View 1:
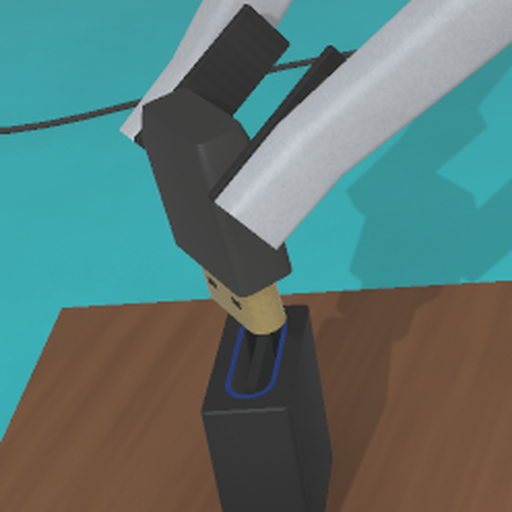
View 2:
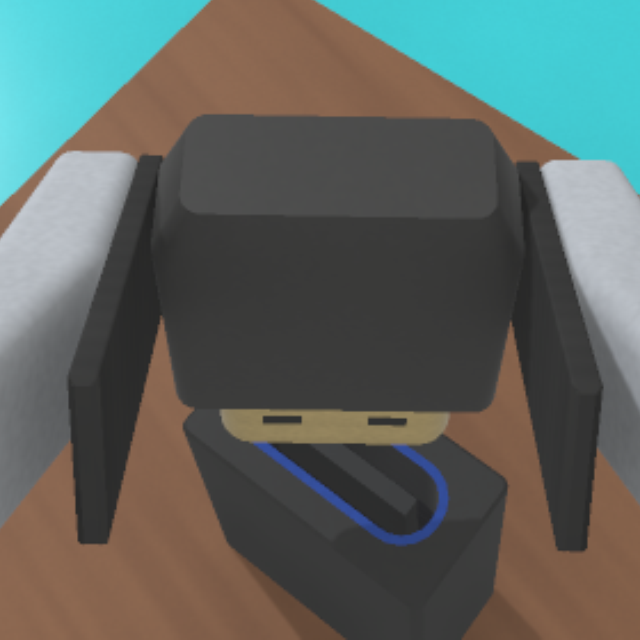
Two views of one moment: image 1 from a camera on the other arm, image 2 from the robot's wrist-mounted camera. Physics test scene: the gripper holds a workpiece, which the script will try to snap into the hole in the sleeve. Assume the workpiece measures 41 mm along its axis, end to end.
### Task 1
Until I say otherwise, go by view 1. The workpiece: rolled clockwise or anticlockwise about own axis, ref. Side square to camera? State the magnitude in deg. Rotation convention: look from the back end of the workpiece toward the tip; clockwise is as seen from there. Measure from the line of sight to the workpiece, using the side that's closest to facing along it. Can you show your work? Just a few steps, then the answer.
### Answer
Across its tip, its midline runs from (231, 315) to (263, 297)
Square to the camera, that would run from (229, 312) to (265, 300)
So it's rolled about 19° anticlockwise
=> 19° anticlockwise

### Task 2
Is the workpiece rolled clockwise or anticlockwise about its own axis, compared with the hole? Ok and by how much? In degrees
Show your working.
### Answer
Across its tip, its midline runs from (231, 315) to (263, 297)
Matched to the hole, that would run from (229, 309) to (265, 304)
So it's rolled about 37° anticlockwise
=> 37° anticlockwise

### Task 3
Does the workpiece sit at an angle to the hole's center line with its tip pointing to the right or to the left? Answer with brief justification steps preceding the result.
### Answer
Tip at (247, 306)
30 mm back along its center line: (206, 170)
If it were straight, that would be at (222, 169)
The difference has a component of 15.5 px to the left
At about 5.79 px/mm, that's 15.5 / 5.79 = 2.7 mm
Its back end leans asin(2.7 / 30) = 5° that way, so its tip points to the right
=> Right

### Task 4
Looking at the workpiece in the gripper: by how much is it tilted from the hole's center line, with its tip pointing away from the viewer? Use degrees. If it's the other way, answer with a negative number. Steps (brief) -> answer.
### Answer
If it were straight, the workpiece would be seen about 55° from end-on
It's seen about 57° from end-on
Its back end leans 57 - 55 = 2° away from the viewer, so its tip points toward the viewer
=> -2
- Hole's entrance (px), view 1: (257, 355)
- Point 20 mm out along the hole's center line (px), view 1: (241, 268)
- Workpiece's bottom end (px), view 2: (335, 410)
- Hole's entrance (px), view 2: (342, 454)
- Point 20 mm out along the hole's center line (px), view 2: (331, 378)
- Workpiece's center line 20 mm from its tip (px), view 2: (336, 307)
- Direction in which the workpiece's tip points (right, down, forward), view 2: [-0.02, 0.62, 0.79]
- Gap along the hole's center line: 11.6 mm
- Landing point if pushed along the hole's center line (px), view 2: (340, 452)
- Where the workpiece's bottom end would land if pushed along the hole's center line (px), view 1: (256, 356)
